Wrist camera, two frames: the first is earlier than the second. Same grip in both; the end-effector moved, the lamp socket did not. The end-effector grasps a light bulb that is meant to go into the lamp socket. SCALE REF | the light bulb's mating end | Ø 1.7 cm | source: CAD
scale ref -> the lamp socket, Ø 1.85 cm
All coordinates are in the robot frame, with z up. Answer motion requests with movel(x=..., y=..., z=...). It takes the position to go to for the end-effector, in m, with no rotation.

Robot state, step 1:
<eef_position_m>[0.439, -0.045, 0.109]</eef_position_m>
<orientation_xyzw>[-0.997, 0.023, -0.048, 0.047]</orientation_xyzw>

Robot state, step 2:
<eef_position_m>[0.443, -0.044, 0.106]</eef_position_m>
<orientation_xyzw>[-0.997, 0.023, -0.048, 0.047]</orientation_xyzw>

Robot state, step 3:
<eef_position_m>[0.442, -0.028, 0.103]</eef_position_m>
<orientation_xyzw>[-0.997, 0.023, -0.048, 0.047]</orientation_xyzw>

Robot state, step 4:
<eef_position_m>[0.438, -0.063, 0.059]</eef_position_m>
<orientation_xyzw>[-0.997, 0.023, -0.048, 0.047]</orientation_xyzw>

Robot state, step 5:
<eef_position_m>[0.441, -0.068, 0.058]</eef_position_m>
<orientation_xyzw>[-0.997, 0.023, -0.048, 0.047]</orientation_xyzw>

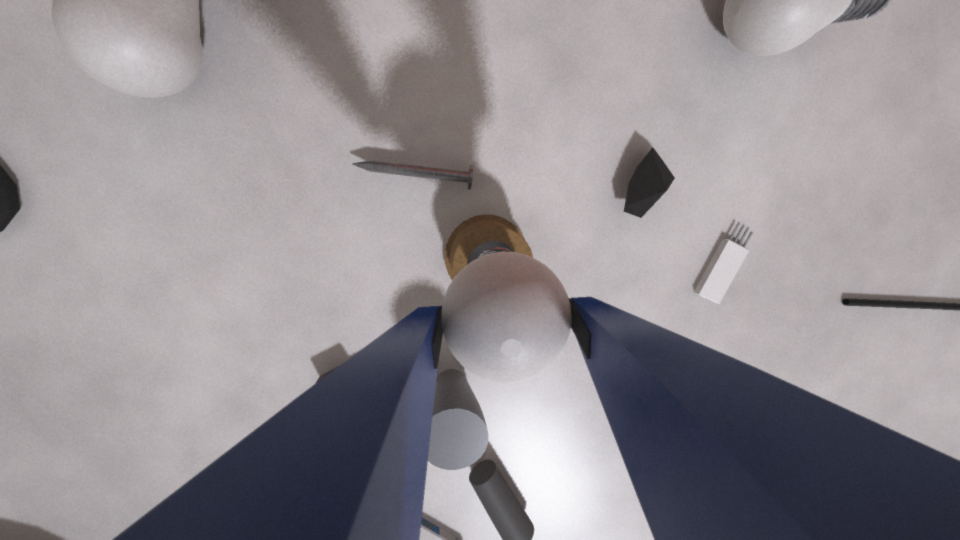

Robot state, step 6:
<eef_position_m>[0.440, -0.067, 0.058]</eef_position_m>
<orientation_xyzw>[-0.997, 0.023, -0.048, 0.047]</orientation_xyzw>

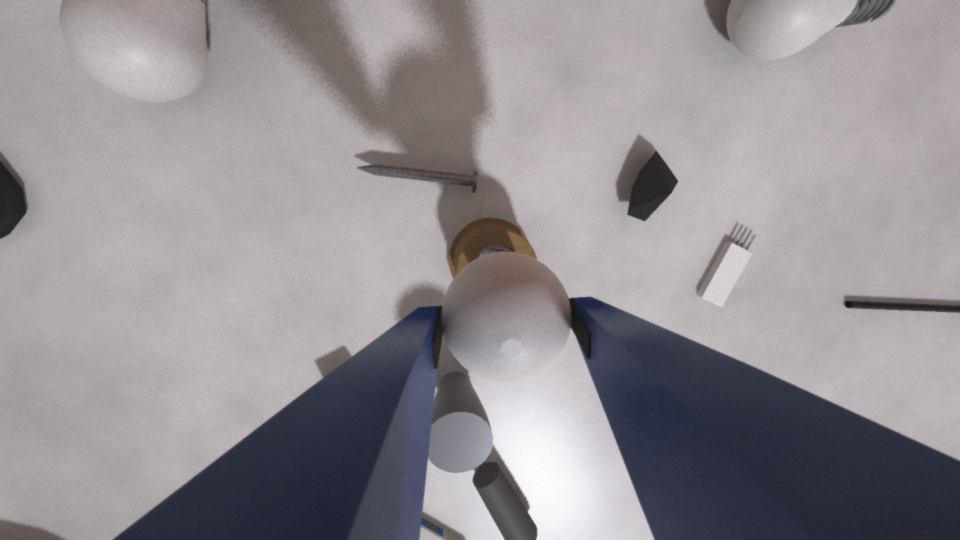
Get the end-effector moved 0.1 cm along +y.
movel(x=0.440, y=-0.066, z=0.058)
